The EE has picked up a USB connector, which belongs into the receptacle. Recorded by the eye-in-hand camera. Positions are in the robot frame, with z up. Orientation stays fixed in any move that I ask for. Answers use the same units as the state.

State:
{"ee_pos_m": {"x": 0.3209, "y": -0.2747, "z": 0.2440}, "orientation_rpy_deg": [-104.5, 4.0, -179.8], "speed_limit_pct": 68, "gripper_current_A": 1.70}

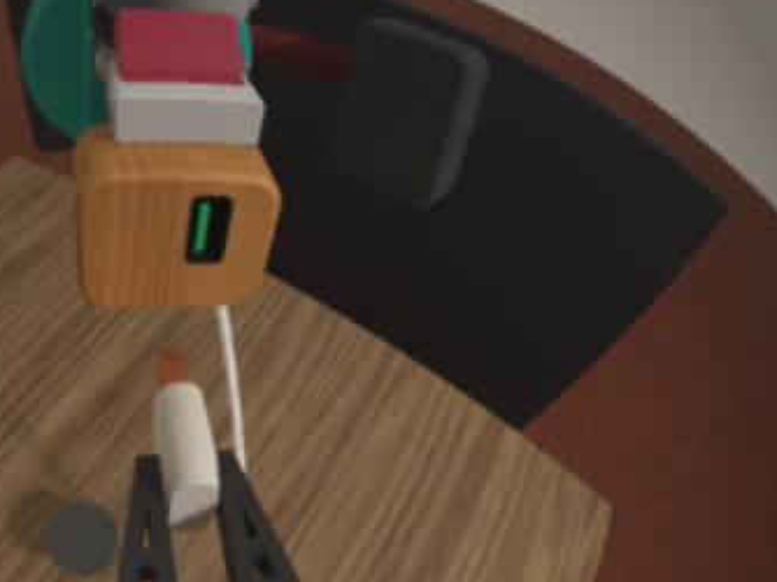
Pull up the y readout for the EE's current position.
-0.2747 m
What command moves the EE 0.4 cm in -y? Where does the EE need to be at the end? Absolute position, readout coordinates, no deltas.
{"x": 0.3209, "y": -0.2787, "z": 0.2440}
